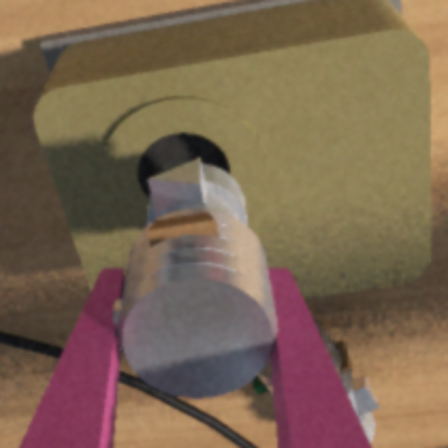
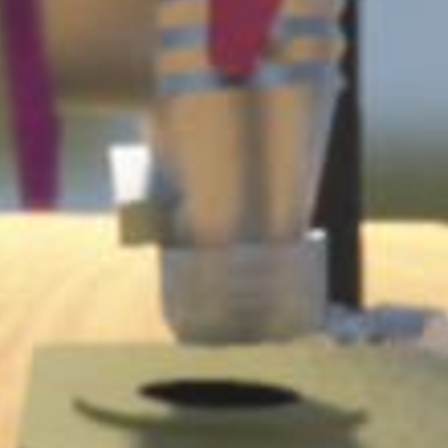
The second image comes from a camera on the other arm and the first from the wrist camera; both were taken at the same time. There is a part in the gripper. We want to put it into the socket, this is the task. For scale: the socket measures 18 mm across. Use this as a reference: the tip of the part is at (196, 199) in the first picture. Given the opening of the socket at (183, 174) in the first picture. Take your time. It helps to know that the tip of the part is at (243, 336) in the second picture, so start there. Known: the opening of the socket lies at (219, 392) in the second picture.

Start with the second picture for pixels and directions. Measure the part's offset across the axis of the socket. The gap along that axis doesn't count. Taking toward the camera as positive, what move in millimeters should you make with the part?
2.4 mm
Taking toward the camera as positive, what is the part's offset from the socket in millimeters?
-2.4 mm
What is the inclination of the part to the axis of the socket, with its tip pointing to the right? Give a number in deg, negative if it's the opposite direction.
+5
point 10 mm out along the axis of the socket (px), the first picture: (183, 202)
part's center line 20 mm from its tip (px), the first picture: (197, 257)
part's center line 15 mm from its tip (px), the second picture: (238, 187)
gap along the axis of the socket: 5.7 mm
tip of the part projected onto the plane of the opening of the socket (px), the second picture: (240, 389)
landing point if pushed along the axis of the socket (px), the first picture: (196, 183)
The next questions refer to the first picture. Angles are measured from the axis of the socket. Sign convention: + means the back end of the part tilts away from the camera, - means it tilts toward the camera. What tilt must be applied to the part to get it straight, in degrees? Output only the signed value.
+5
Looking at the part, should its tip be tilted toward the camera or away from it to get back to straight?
toward
